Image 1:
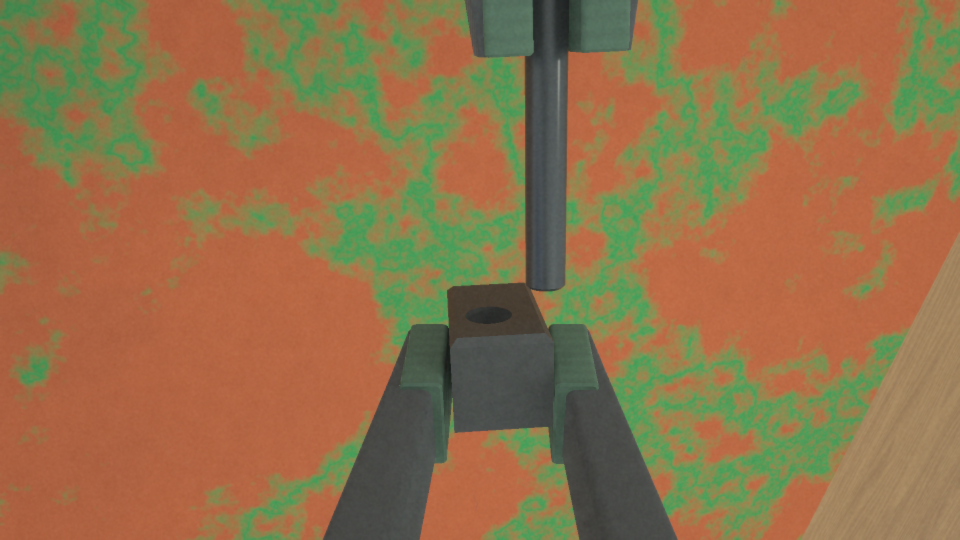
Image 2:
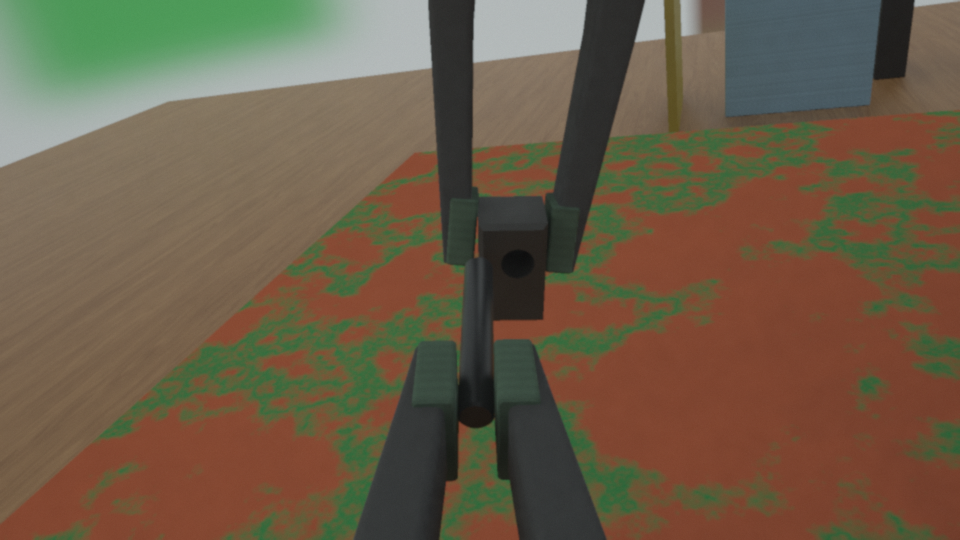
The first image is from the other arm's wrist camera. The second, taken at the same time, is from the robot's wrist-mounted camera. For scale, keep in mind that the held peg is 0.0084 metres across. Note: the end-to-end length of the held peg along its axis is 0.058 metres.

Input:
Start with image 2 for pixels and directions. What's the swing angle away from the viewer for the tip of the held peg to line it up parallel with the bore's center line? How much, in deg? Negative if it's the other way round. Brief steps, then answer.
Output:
If it were straight, the held peg would be seen about 31° from end-on
It's seen about 34° from end-on
Its back end leans 34 - 31 = 3° away from the viewer, so its tip points toward the viewer
=> 3
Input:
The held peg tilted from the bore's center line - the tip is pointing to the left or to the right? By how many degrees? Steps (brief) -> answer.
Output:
Tip at (478, 267)
50 mm back along its center line: (476, 390)
If it were straight, that would be at (479, 382)
The difference has a component of 4.1 px to the left
At about 4.39 px/mm, that's 4.1 / 4.39 = 0.9 mm
Its back end leans asin(0.9 / 50) = 1° that way, so its tip points to the right
=> Right, 1 deg
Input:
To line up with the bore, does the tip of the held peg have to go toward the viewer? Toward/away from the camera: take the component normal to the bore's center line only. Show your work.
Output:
Image 2: tip at (478, 267), bore at (517, 264)
Image 1: tip at (545, 286), bore at (488, 314)
Let g be the gap along the axis, d the offset away from image 2's camera, and s the offset to the right in image 2
s ≈ -11.7 mm
In image 2 it looks -0.2 mm out along the axis: 0.52 g + 0.85 d + 0.05 s = -0.2
In image 1 it looks 5.5 mm out along the axis: 0.93 g + 0.36 d - 0.04 s = 5.5
Solving: g = 6.9 mm, d = -3.7 mm
=> No
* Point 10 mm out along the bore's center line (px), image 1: (487, 270)
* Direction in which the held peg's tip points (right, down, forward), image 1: [0.02, 0.97, 0.25]
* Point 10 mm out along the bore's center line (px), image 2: (519, 281)
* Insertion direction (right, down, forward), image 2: [0.00, -0.53, 0.85]
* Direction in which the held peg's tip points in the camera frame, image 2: [0.01, -0.57, 0.82]
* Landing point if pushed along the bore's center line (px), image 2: (478, 256)
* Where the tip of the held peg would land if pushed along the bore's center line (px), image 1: (545, 316)
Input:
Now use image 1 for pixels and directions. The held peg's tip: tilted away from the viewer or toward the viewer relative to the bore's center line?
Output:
Toward
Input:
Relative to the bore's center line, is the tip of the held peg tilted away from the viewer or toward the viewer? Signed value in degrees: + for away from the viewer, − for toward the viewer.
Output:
-3
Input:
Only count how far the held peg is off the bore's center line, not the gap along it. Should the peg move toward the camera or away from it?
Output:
away
